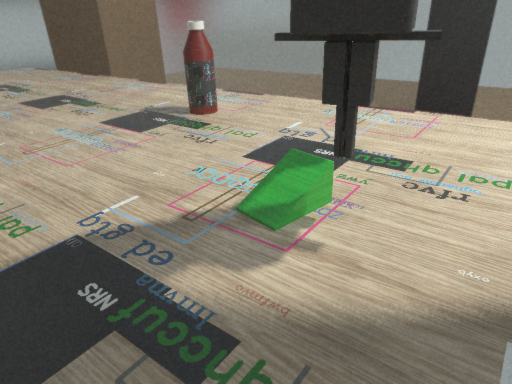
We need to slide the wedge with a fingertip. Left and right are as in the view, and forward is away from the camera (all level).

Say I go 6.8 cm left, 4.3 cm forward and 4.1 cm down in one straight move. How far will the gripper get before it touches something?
About 6.5 cm
